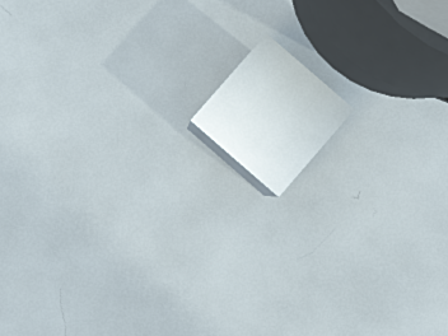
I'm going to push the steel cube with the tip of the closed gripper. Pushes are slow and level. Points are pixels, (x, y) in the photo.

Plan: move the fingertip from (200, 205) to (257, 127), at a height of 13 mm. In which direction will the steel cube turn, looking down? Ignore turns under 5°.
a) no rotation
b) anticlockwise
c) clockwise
a

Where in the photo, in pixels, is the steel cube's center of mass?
(265, 119)

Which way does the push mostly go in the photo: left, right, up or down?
up
